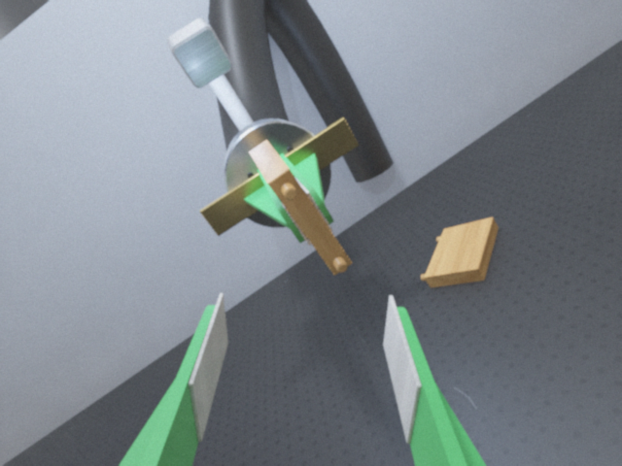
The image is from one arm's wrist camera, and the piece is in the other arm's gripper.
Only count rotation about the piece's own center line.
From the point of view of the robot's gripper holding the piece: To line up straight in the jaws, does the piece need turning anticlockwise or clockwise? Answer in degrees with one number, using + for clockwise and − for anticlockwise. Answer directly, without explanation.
-2
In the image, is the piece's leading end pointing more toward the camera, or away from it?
Toward
